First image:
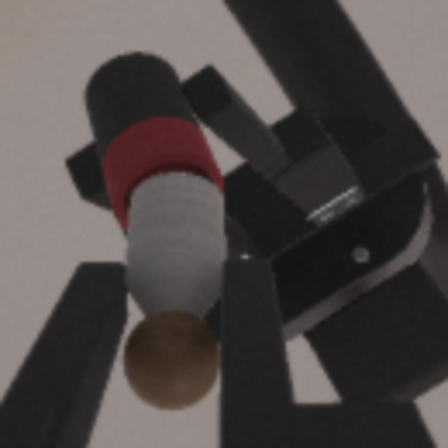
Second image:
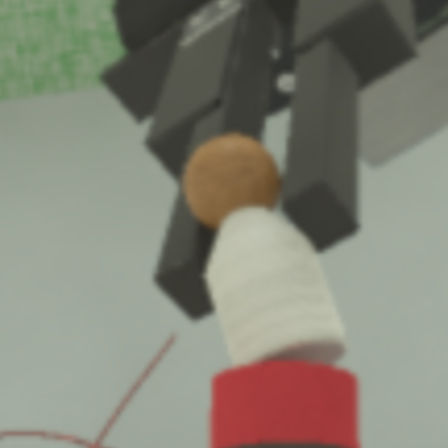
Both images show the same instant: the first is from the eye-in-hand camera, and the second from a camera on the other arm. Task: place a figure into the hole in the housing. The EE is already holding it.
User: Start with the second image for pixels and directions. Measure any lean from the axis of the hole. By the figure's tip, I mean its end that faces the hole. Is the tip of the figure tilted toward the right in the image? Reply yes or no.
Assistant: yes

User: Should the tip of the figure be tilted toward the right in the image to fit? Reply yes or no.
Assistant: no

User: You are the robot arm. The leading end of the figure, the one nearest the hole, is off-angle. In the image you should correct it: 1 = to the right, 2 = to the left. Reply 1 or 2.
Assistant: 2

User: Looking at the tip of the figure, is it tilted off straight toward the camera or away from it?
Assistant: Toward

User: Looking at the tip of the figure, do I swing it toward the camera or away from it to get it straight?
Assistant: Away

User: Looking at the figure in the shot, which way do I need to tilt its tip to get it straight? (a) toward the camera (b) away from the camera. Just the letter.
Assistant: b

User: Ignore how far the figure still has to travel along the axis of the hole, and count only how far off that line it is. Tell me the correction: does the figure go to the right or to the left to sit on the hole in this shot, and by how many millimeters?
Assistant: To the left, 1.5 millimeters

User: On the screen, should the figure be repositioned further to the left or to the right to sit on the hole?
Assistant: It should be repositioned further to the left.

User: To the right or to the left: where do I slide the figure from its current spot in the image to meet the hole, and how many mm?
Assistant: To the left, 1.5 mm
